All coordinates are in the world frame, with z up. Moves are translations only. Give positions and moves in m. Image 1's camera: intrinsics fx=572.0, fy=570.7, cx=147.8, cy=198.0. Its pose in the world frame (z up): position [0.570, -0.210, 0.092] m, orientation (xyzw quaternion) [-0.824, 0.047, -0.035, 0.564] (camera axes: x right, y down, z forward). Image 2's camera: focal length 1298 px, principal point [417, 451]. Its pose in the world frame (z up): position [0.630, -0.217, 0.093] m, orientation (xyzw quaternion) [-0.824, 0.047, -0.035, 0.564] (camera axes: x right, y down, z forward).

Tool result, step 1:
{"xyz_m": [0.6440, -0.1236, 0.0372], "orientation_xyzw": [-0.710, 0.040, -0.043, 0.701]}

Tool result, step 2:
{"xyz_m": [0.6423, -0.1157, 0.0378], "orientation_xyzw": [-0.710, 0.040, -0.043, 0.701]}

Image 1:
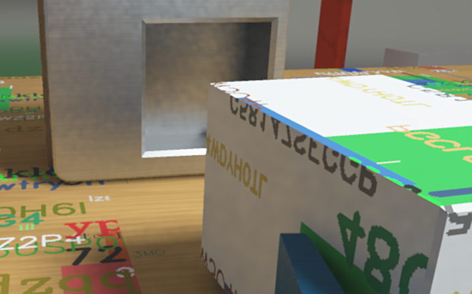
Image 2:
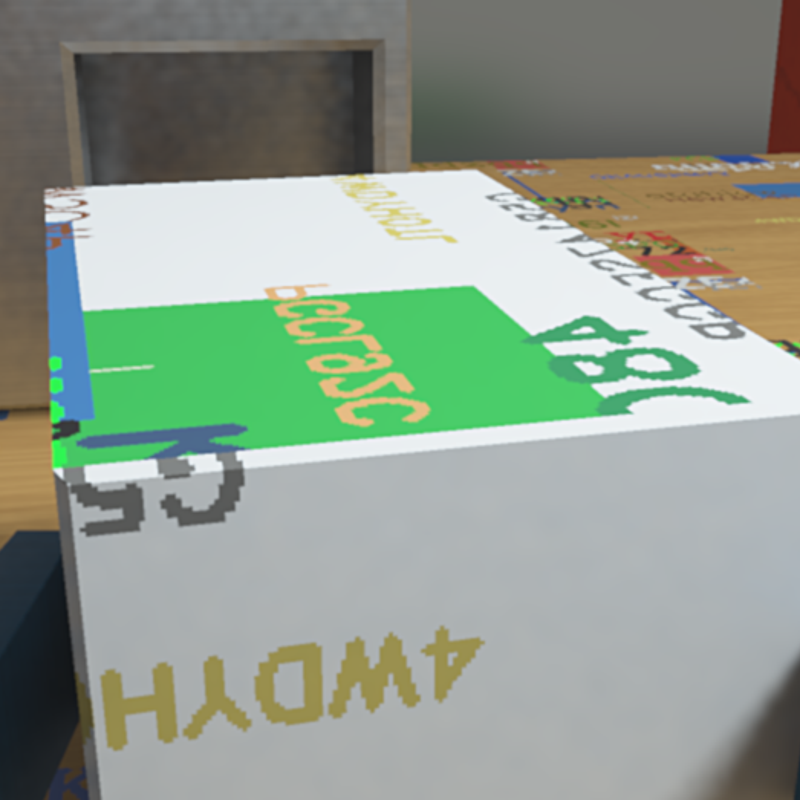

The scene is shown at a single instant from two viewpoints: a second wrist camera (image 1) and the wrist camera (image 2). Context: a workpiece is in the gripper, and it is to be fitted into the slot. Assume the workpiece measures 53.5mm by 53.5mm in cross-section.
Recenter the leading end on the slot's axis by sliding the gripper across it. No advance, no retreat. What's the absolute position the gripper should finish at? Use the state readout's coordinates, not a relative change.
[0.6421, -0.1157, 0.0464]
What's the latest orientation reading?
[-0.710, 0.040, -0.043, 0.701]
